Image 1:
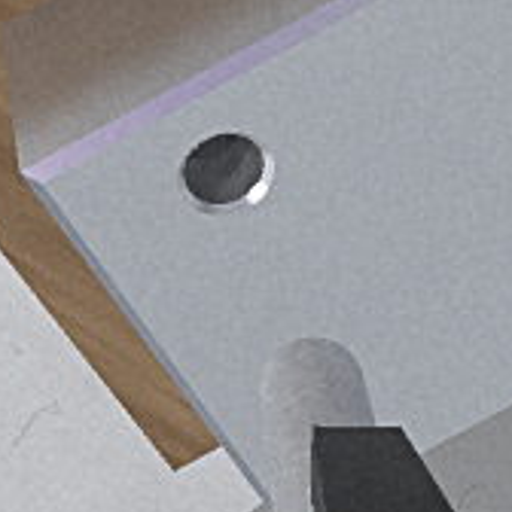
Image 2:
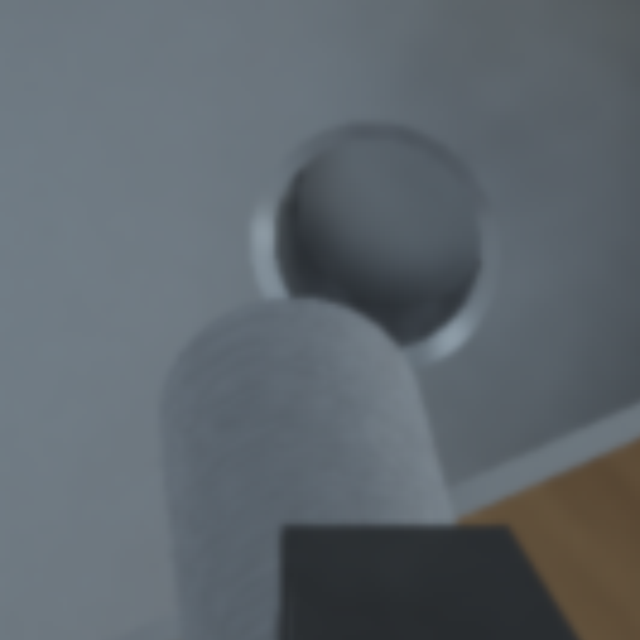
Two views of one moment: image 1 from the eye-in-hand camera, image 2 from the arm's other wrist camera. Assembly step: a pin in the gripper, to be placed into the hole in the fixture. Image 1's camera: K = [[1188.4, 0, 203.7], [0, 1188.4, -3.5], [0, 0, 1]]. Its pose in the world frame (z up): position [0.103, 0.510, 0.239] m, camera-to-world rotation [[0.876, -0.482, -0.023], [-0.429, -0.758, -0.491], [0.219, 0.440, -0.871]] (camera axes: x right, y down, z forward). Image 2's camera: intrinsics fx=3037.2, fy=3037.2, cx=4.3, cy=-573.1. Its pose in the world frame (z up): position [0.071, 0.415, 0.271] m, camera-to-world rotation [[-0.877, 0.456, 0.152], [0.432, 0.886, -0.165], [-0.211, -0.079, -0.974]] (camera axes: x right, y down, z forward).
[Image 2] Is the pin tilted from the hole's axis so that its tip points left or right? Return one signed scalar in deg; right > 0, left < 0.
-12
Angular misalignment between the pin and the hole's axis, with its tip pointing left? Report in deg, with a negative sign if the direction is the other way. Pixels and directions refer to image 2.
12
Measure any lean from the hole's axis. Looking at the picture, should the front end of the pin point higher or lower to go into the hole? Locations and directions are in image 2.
lower
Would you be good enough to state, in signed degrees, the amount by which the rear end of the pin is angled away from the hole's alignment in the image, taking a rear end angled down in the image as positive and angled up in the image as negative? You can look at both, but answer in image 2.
+16°
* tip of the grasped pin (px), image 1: [312, 385]
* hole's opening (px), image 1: [226, 174]
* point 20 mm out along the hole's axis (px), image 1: [276, 296]
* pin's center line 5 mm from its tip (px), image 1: [318, 416]
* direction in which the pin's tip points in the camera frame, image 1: [0.00, -0.19, 0.98]
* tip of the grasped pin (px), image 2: [289, 419]
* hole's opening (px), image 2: [374, 247]
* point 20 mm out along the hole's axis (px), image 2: [325, 346]
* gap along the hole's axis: 31.5 mm
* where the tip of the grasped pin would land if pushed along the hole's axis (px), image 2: [375, 246]
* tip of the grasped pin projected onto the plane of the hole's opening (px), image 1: [225, 174]
